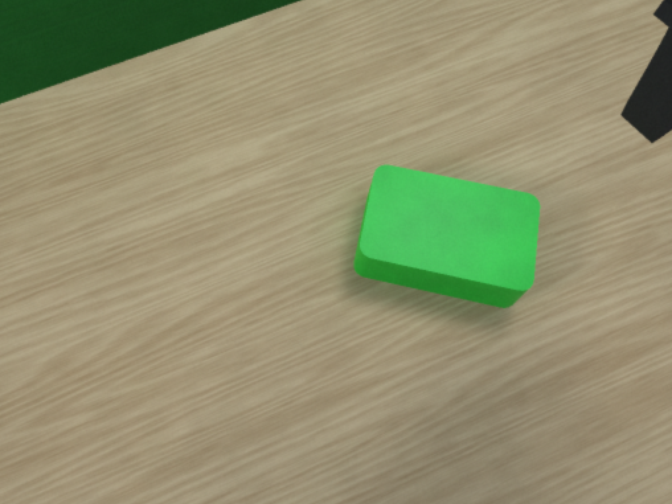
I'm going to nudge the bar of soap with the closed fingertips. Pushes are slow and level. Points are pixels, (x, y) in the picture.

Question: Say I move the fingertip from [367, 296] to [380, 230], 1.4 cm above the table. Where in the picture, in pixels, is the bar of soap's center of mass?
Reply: [444, 235]

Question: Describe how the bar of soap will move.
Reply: It slides, and turns clockwise by about 30° (seen from above).
